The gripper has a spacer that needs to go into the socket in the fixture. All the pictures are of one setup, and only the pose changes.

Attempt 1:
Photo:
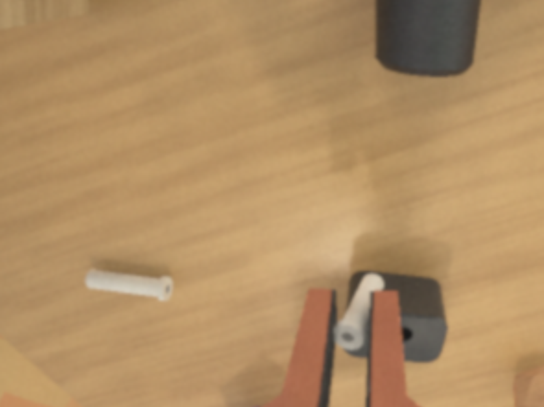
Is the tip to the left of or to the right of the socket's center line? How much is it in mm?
10 mm left
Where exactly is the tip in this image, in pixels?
x=373, y=282
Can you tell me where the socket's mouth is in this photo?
x=403, y=334
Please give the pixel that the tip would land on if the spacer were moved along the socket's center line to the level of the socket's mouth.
x=373, y=277

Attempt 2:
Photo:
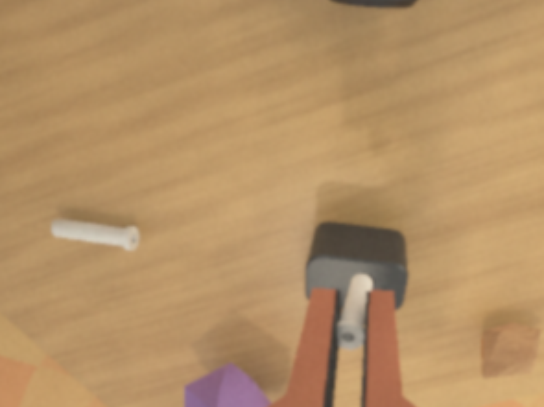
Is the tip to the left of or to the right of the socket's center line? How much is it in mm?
1 mm left
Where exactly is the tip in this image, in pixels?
x=362, y=282
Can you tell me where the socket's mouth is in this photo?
x=364, y=281
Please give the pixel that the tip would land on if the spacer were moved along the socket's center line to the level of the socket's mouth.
x=363, y=254

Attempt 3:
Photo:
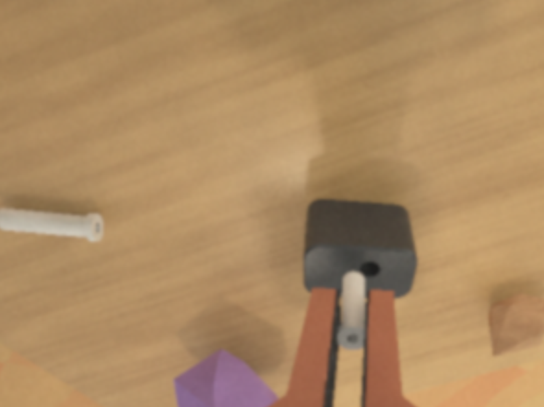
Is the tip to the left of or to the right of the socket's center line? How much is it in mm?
6 mm left
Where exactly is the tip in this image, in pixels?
x=353, y=280
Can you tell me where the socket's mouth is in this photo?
x=370, y=269
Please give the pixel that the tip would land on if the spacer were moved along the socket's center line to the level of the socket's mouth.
x=353, y=269

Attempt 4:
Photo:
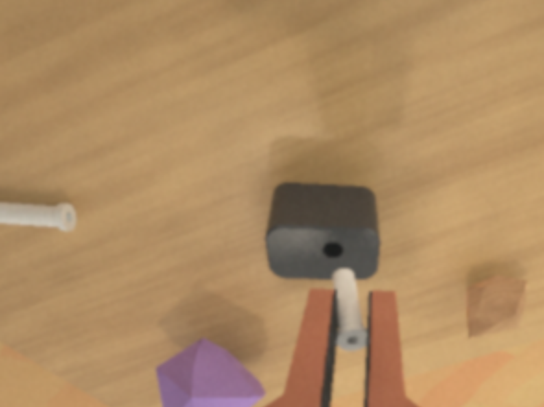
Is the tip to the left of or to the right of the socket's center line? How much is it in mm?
3 mm right
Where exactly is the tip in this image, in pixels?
x=343, y=276
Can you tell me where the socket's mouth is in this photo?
x=332, y=250
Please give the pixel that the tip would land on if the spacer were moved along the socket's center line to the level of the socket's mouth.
x=343, y=252

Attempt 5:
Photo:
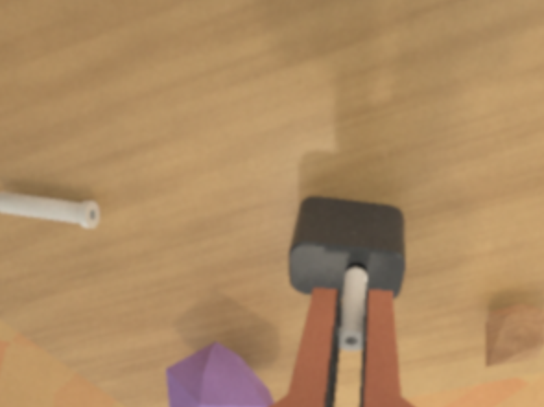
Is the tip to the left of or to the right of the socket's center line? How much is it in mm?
0 mm
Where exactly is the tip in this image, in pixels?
x=356, y=276
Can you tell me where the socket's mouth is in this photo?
x=356, y=270
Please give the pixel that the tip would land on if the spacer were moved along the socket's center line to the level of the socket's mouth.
x=356, y=270
